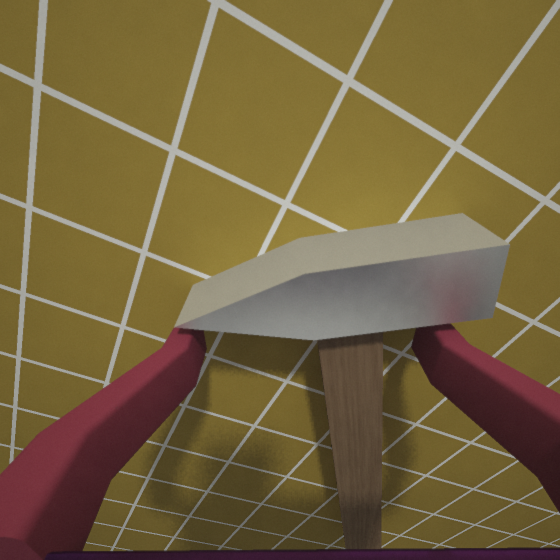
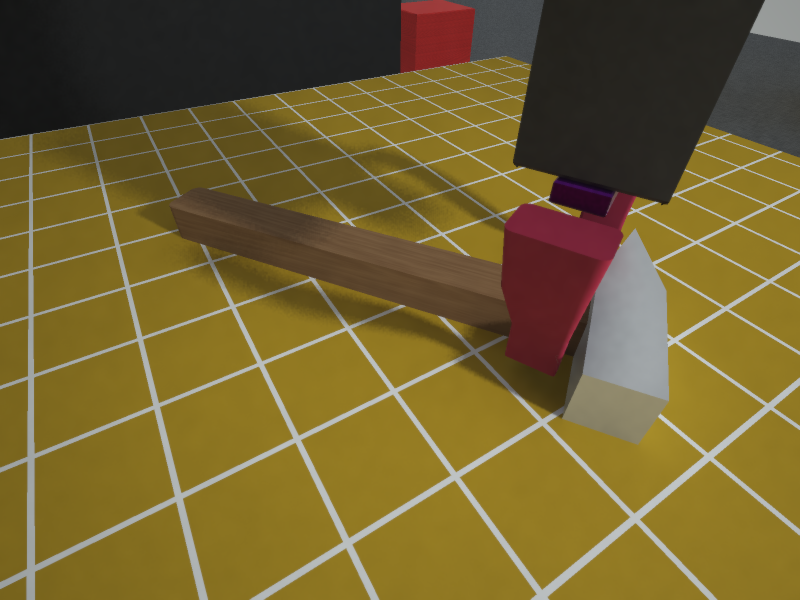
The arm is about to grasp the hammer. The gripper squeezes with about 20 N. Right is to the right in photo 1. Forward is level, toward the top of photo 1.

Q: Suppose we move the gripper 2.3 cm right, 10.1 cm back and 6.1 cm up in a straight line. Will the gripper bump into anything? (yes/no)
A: no
